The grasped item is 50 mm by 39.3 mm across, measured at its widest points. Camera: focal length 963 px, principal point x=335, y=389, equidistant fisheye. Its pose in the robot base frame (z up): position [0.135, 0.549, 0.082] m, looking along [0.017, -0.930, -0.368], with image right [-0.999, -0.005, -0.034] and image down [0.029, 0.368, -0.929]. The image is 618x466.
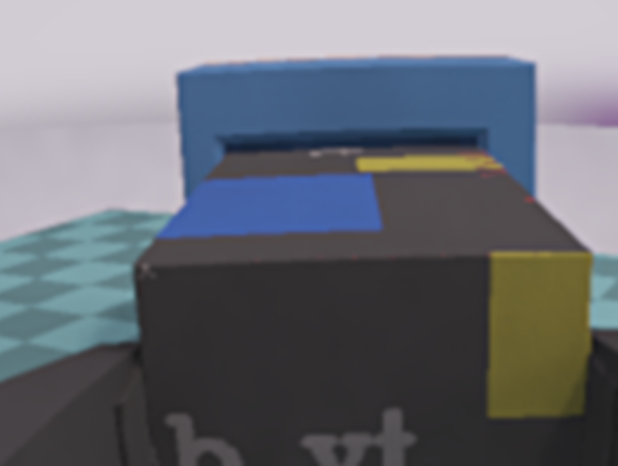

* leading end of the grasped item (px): x=355, y=246
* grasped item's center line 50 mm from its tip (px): x=360, y=321

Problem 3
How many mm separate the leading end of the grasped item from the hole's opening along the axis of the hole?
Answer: Unclear from nearly end-on: probably 10 to 32 mm. A look from the side would help.
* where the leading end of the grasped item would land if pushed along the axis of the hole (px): x=354, y=228
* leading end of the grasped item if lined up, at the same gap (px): x=355, y=258
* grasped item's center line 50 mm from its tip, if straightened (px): x=360, y=321

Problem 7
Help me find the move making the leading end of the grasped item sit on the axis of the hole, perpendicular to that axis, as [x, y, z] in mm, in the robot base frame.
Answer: [0.1, 0.0, -2.4]

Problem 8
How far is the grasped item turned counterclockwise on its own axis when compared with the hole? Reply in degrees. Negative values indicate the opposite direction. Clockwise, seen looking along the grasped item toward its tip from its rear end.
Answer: 0

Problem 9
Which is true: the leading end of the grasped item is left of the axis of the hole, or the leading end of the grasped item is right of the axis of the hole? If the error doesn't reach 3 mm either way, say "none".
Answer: none

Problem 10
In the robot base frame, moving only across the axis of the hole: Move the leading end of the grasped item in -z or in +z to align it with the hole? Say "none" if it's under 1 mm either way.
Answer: -z

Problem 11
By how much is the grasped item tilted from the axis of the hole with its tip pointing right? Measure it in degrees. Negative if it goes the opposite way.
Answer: 0

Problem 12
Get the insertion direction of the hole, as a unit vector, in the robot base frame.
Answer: [0.00, -1.00, 0.00]
